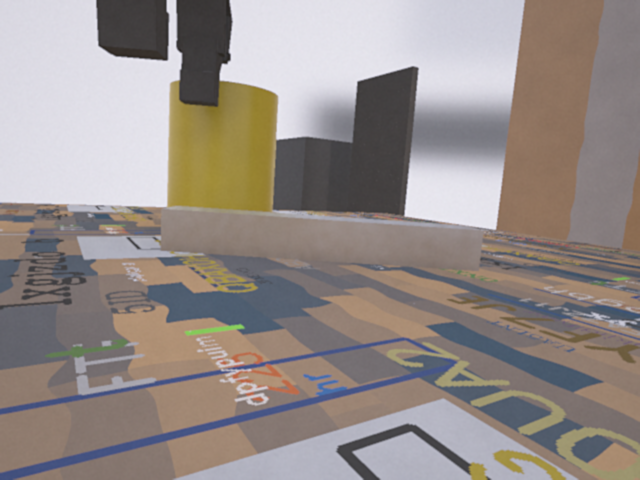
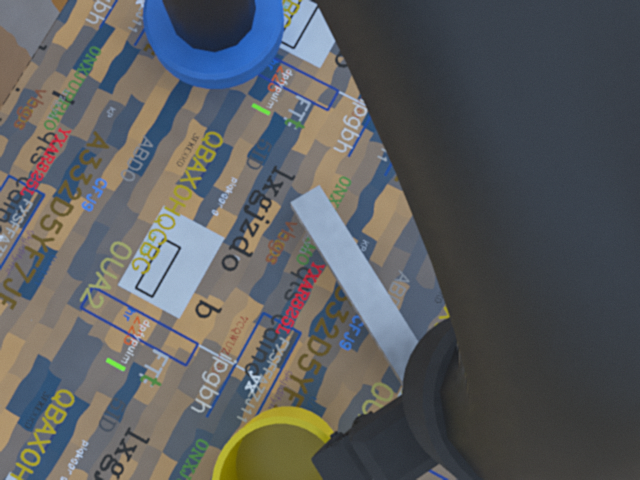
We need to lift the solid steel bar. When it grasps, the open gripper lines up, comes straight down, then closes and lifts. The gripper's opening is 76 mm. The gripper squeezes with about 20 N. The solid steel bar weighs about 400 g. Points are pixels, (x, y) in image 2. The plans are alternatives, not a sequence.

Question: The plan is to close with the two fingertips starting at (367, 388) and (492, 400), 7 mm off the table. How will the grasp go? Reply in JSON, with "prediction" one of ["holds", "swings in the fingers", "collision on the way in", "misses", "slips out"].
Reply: {"prediction": "slips out"}

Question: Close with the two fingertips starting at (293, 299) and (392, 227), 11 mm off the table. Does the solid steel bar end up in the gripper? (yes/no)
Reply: yes

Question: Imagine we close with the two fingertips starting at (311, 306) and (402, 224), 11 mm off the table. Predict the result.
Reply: It's held firmly, and lifts cleanly.
